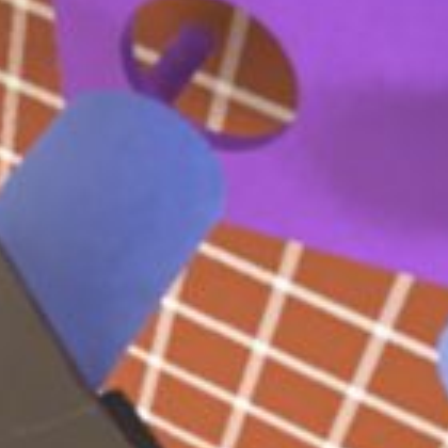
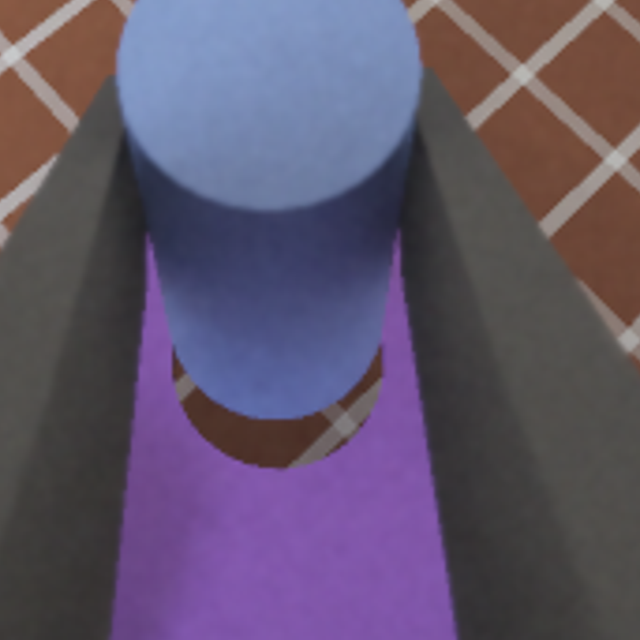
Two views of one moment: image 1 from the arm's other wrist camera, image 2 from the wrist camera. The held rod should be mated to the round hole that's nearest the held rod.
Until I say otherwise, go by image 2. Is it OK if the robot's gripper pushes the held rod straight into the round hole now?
Yes. It's lined up and straight, so slide it straight in.
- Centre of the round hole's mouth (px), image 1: x=207, y=74
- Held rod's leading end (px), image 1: x=138, y=167
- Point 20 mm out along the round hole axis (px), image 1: x=121, y=188
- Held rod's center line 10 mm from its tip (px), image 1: x=92, y=228
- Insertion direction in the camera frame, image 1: [0.55, -0.68, 0.49]
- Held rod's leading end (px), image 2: x=275, y=307
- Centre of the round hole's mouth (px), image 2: x=277, y=356
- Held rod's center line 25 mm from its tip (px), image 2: x=272, y=211
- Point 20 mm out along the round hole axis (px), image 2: x=276, y=294
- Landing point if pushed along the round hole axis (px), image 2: x=276, y=357
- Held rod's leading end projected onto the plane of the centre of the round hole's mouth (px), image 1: x=208, y=74
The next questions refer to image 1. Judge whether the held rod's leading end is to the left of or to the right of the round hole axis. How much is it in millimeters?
0 mm
